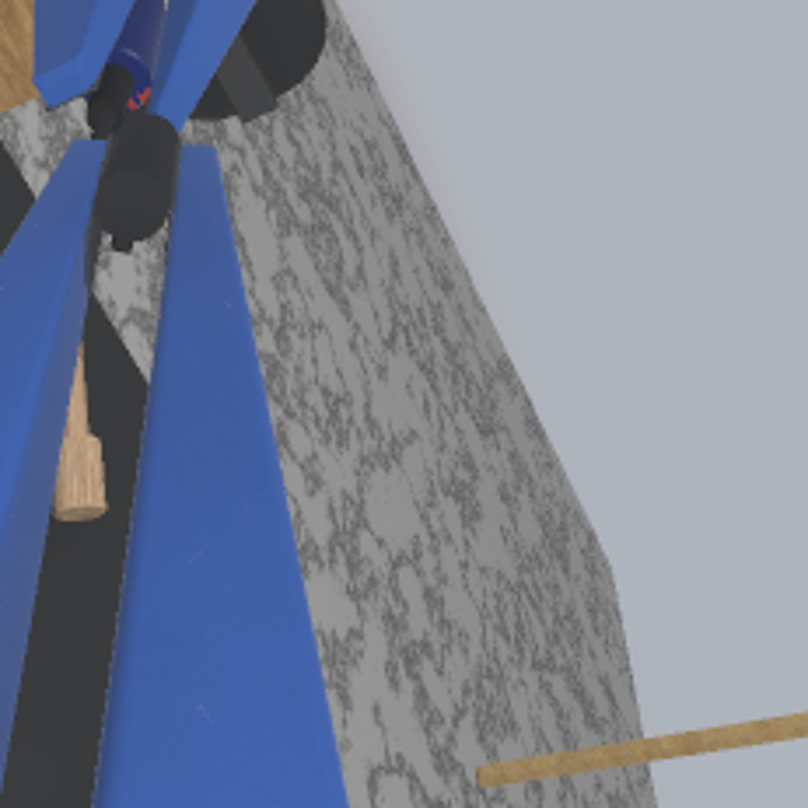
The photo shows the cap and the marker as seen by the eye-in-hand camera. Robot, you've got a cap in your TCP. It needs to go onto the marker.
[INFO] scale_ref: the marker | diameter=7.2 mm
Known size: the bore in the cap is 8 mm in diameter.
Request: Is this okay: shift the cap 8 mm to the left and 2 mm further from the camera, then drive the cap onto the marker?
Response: Not yet. Tilt the cap's back end 11° further from the camera, pivoting on its leading end. Then make that move, and guide it straight on.

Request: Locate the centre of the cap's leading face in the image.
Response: [148, 143]

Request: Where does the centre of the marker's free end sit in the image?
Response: [97, 142]

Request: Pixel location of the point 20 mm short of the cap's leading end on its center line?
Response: [138, 180]

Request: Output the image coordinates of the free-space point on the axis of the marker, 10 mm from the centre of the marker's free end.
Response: [89, 171]

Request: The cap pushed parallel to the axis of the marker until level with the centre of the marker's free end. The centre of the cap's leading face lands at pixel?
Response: [149, 140]

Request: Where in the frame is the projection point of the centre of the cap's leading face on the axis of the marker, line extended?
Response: [96, 145]
